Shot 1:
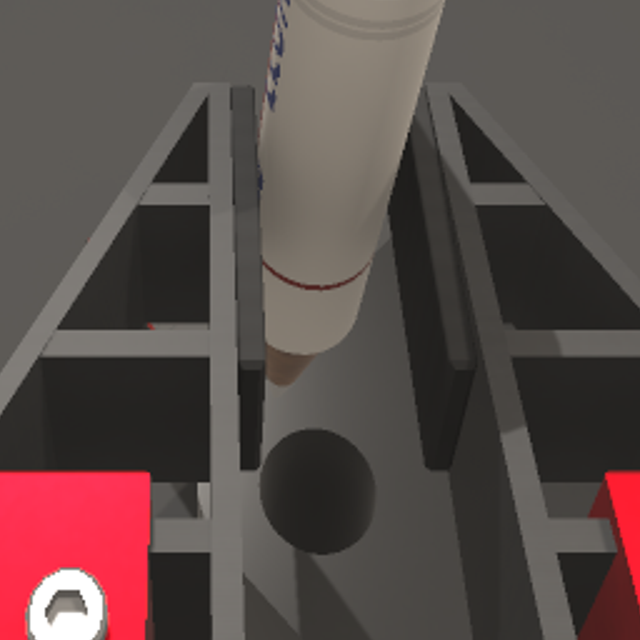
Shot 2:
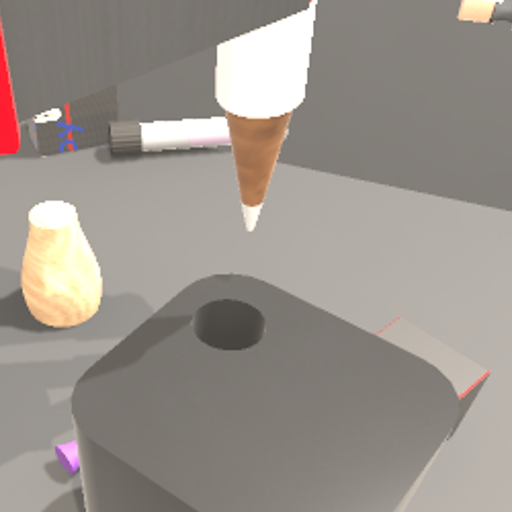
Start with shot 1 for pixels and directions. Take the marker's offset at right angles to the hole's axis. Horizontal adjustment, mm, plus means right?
5.8 mm
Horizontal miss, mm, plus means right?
-5.8 mm
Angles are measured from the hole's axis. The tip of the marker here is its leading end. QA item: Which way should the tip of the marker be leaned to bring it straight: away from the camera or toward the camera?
The tip should be leaned 3.8° toward the camera.
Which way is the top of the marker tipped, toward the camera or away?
toward
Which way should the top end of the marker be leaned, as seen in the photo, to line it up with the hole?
Left
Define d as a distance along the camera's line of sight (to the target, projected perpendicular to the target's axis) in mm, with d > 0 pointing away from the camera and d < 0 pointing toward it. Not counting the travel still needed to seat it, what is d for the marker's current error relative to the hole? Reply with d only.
2.1
